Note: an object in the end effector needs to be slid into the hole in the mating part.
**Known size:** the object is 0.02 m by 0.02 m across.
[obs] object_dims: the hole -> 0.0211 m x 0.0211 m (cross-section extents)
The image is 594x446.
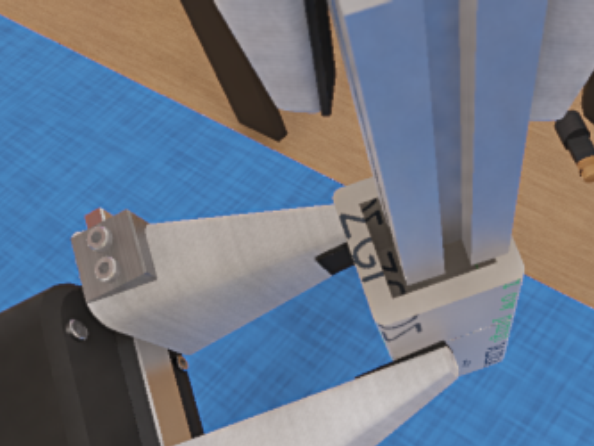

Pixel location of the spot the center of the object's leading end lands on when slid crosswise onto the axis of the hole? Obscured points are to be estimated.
(426, 229)

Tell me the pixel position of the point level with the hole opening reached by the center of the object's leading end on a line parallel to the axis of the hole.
(442, 226)

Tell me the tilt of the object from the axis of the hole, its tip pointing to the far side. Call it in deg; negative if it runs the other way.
-1

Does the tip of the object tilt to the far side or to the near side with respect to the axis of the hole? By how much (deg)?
1° to the near side

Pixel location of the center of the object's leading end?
(441, 223)

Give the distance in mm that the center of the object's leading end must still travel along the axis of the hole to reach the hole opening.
1.1 mm

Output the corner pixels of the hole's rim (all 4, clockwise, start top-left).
(358, 203), (460, 168), (497, 262), (392, 299)

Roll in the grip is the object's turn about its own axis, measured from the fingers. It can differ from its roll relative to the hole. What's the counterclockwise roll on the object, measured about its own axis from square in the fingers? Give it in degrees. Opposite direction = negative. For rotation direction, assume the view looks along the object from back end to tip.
18

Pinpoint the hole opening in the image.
(426, 232)

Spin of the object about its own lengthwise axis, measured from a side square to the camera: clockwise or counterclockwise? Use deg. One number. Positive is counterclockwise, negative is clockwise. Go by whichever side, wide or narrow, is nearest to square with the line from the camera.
14

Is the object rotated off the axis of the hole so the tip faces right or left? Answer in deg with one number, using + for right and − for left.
0

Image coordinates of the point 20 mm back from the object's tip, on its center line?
(436, 154)

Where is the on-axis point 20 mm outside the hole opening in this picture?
(418, 167)

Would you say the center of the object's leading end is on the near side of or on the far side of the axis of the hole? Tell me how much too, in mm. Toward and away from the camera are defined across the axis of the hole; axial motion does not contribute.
1.0 mm to the far side

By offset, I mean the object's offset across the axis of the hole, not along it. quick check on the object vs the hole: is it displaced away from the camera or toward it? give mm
away from the camera, 1.0 mm
